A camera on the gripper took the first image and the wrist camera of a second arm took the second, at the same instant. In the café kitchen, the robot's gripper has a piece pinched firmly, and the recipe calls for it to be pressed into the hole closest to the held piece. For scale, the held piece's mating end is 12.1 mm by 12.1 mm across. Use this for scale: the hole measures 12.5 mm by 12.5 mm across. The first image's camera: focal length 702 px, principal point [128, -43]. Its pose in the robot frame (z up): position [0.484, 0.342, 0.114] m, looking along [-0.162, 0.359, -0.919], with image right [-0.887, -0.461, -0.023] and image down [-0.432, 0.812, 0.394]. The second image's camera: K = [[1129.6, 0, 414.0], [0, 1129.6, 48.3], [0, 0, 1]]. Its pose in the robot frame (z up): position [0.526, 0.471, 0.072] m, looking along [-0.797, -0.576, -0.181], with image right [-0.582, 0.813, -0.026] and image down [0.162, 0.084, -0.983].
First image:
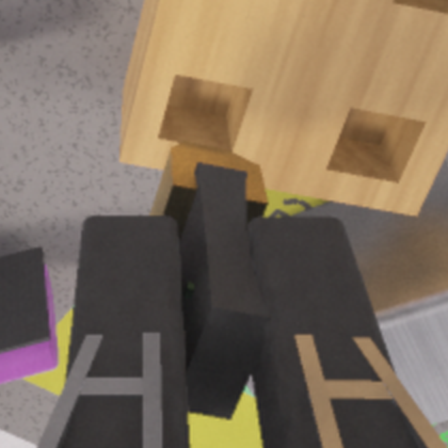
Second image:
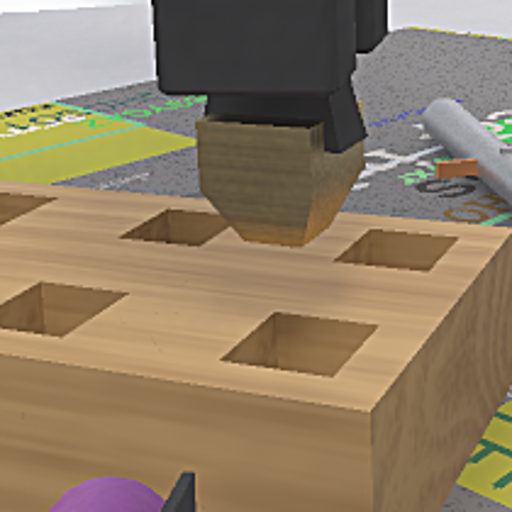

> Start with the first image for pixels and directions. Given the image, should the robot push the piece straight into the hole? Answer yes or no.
No. Move the piece 1.5 mm to the right and 0.7 mm further from the camera. Then slide it straight in.
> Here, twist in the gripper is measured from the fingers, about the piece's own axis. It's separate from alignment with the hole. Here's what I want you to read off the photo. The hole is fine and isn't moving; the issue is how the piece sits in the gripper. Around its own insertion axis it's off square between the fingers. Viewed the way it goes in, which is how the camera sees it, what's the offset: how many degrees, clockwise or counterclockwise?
14 degrees clockwise
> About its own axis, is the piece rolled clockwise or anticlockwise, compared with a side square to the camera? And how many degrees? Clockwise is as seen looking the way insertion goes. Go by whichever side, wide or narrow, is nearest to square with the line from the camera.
Clockwise, 20 deg
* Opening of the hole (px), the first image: [204, 114]
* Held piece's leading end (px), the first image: [200, 162]
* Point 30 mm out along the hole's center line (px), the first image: [223, 265]
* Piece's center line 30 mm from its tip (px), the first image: [221, 356]
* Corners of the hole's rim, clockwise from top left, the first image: [174, 74], [253, 89], [232, 152], [157, 138]
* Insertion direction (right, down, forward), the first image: [0.02, -0.39, 0.92]
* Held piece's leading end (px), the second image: [287, 234]
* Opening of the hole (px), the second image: [301, 342]
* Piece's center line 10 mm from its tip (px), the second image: [282, 137]
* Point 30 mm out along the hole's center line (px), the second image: [288, 57]
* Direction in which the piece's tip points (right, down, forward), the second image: [0.03, 0.98, 0.18]
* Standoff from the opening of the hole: 12.3 mm
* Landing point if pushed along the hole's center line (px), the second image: [293, 348]
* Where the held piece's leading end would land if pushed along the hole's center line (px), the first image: [194, 111]
